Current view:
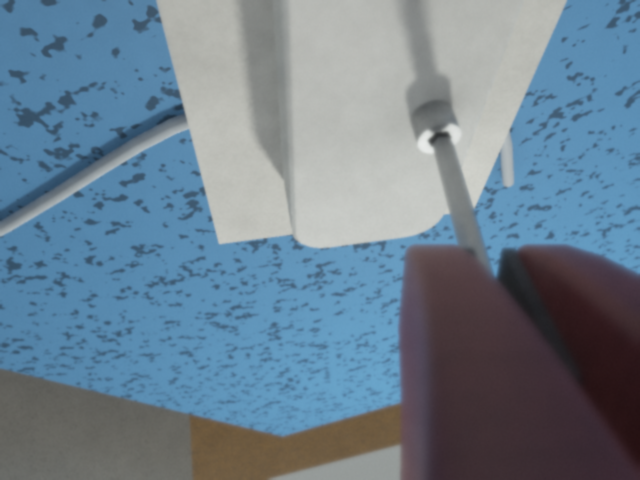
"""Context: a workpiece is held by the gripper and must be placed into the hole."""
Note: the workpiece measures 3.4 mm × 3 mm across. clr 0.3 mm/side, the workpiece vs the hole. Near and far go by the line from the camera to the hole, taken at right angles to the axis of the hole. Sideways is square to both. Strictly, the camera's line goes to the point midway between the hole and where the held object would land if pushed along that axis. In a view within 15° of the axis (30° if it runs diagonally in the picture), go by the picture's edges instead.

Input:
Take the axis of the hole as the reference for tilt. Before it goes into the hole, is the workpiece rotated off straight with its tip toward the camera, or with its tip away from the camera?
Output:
It's rotated with its tip away from the camera.

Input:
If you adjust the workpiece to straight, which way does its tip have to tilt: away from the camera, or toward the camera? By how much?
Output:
Toward the camera, 20 degrees

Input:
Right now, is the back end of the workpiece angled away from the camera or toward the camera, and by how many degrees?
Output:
Toward the camera, 20 degrees

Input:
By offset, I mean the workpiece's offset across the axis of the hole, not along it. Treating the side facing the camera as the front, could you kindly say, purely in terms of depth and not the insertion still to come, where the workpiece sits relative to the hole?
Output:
In front of it

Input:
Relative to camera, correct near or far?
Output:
Far

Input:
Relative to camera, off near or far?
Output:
Near

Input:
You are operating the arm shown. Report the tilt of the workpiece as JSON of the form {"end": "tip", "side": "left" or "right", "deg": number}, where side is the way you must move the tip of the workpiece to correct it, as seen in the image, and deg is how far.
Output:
{"end": "tip", "side": "left", "deg": 2}

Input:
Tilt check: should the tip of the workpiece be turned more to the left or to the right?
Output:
left

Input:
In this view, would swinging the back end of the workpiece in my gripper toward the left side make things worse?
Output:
Yes
